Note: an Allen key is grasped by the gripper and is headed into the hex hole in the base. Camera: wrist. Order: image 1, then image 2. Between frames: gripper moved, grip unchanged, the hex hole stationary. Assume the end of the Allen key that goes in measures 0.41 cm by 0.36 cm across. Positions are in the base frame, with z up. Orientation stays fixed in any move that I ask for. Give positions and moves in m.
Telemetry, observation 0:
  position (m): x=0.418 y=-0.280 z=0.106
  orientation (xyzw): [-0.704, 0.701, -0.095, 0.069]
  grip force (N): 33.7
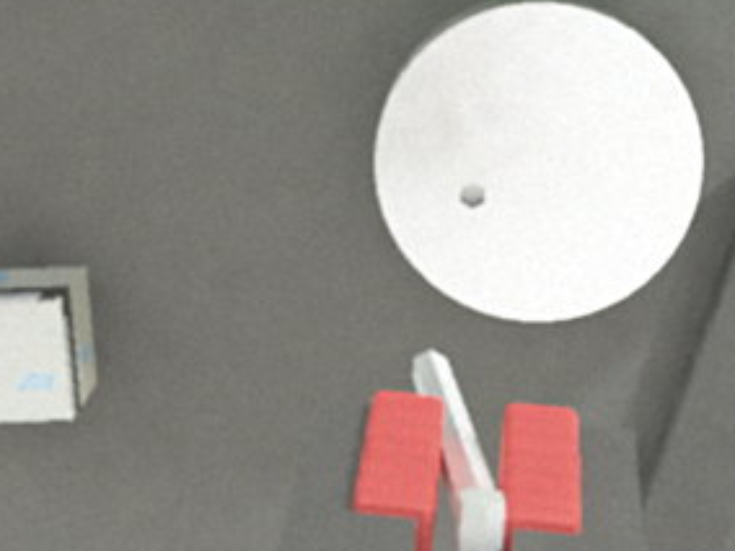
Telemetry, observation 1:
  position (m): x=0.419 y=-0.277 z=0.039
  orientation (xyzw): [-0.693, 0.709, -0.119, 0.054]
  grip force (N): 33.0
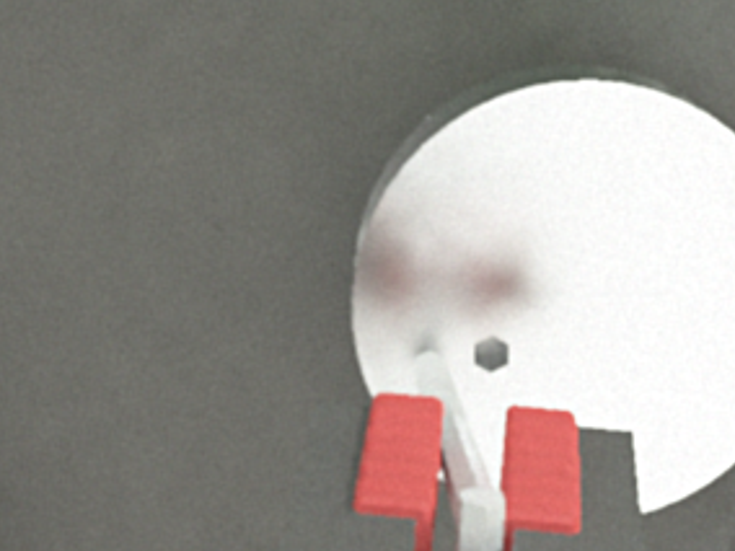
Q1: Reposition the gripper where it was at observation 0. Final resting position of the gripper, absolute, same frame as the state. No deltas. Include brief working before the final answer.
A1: Now at x=0.419 y=-0.277 z=0.039
Move by x=-0.001 y=-0.003 z=0.067
x: 0.419 - 0.001 = 0.418
y: -0.277 - 0.003 = -0.280
z: 0.039 + 0.067 = 0.106
Answer: x=0.418 y=-0.280 z=0.106
